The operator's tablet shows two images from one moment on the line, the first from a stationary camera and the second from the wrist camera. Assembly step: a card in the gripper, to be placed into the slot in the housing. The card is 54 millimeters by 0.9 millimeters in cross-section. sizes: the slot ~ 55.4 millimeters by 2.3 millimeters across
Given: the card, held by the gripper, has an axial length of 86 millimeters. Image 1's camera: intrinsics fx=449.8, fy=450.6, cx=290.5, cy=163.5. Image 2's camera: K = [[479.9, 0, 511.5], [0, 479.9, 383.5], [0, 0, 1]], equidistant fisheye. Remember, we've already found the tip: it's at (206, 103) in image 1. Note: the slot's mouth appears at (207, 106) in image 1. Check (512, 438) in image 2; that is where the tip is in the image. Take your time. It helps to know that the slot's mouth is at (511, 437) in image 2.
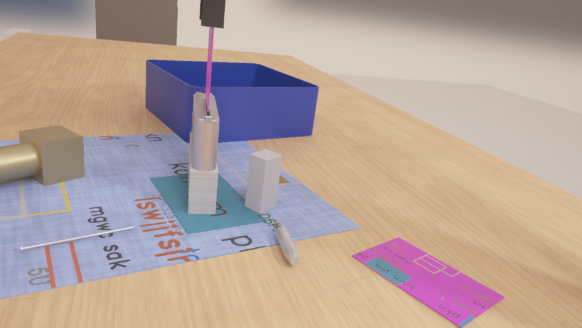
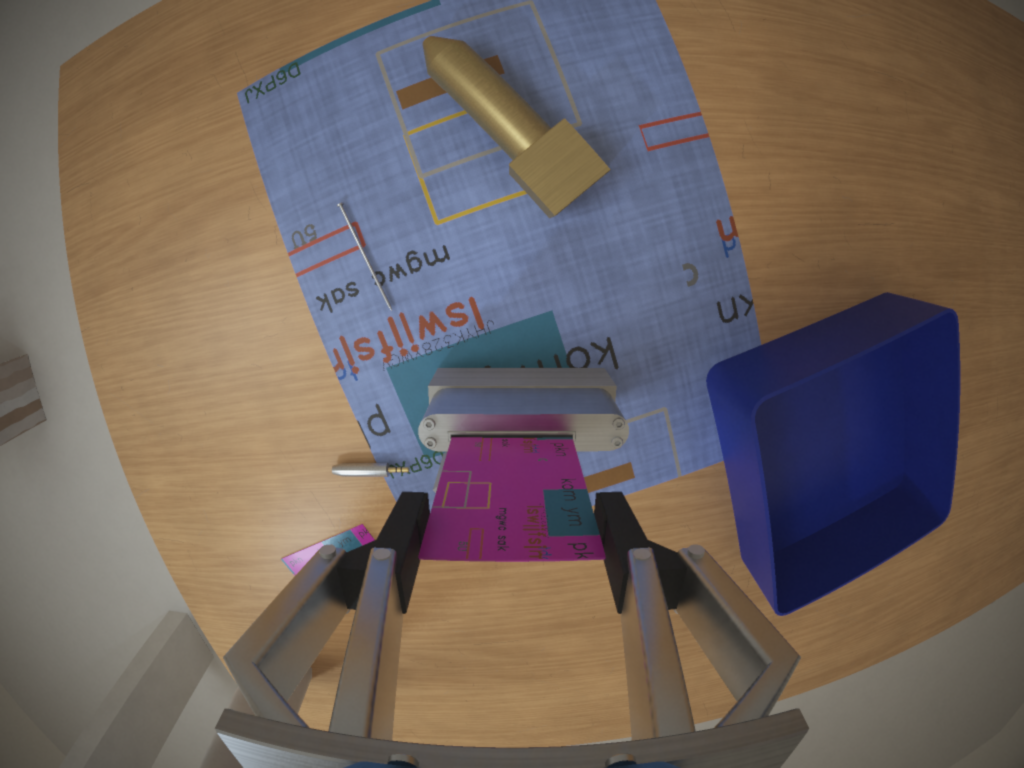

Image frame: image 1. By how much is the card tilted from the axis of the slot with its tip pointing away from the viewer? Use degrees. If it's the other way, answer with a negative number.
0

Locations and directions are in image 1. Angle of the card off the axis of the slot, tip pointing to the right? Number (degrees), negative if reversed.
0
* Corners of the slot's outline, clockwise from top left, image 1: (204, 98), (207, 99), (210, 116), (206, 115)
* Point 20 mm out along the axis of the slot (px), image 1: (208, 82)
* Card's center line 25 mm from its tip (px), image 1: (208, 72)
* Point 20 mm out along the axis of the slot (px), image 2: (511, 456)
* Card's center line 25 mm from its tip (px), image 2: (512, 464)
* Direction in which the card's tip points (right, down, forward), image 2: [0.00, -0.30, 0.95]
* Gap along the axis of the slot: 2.9 mm
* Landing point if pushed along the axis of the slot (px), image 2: (512, 435)
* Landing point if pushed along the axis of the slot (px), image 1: (206, 106)
